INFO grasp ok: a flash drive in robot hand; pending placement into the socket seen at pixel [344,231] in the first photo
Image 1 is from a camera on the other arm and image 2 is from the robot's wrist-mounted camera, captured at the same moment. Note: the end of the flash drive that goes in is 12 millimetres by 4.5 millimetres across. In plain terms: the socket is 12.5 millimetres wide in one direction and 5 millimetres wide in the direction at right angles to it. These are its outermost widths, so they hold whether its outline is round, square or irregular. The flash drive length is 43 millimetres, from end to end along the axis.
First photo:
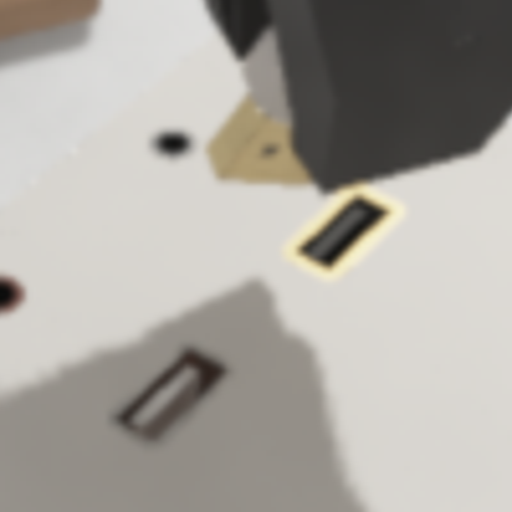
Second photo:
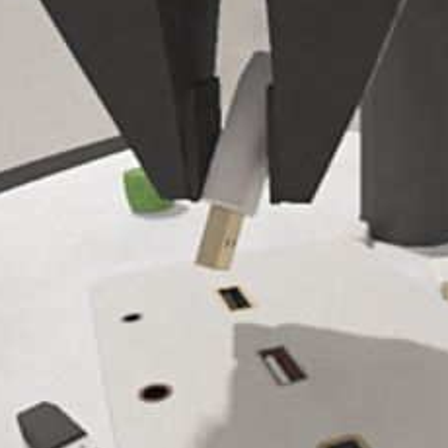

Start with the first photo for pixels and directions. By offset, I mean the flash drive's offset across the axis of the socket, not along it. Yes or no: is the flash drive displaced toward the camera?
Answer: Yes
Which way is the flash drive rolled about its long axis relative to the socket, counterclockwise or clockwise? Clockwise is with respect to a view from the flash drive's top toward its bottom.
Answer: clockwise
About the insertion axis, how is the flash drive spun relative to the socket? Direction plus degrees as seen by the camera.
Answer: CW 32°
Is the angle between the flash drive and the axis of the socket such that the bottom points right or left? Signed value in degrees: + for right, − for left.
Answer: -27
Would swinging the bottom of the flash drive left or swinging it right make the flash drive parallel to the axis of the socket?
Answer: right
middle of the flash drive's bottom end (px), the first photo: (256, 168)
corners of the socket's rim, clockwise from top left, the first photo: (291, 252), (357, 191), (395, 210), (330, 272)
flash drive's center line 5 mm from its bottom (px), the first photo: (280, 138)
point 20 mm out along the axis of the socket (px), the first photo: (355, 87)
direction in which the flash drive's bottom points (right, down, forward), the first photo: [-0.48, 0.64, 0.60]
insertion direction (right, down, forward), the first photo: [-0.03, 0.79, 0.61]
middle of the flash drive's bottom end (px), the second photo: (212, 268)
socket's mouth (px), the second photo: (234, 298)
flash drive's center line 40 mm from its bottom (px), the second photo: (269, 78)
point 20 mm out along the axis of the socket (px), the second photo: (227, 211)
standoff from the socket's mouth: 11.5 mm
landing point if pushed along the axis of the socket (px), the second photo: (217, 319)
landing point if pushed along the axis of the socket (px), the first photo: (252, 249)
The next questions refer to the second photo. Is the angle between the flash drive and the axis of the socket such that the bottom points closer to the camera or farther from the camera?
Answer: closer
